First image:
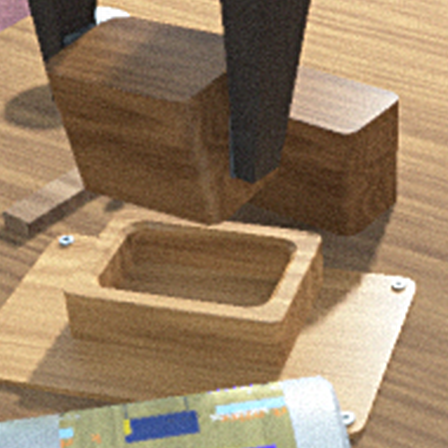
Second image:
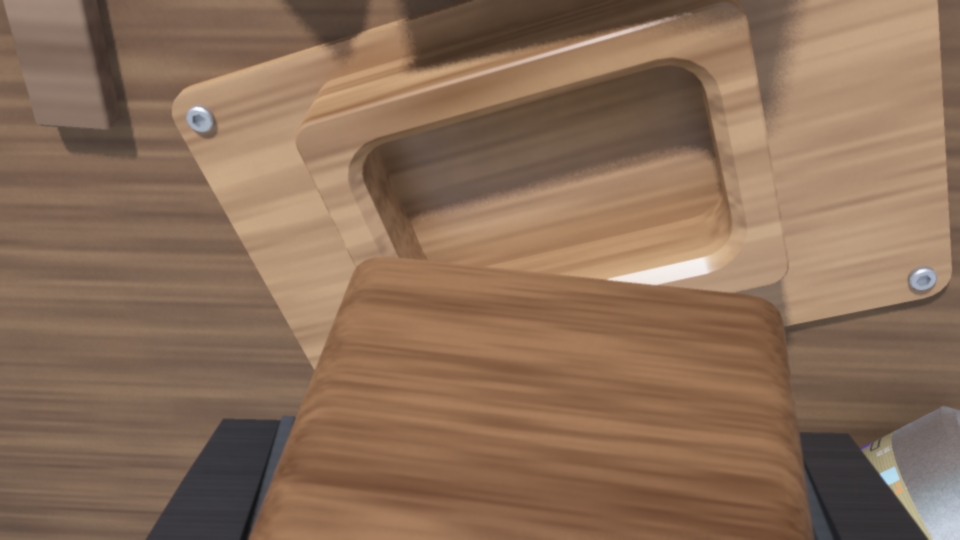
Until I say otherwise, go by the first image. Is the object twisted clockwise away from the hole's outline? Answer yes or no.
Yes
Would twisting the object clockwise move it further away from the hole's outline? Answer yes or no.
Yes
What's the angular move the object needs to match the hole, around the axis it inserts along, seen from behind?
19.7 degrees counterclockwise
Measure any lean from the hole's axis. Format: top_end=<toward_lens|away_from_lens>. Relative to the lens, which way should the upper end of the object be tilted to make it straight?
top_end=away_from_lens
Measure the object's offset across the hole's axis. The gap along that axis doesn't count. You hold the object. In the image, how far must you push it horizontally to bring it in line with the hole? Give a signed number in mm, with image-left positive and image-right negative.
-1.9 mm
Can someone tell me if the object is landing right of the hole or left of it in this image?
It's landing left of it.
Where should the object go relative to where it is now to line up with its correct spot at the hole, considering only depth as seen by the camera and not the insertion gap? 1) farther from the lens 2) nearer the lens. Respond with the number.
1
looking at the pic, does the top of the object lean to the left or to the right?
left
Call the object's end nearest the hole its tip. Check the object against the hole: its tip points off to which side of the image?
Right
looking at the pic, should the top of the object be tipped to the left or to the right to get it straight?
right
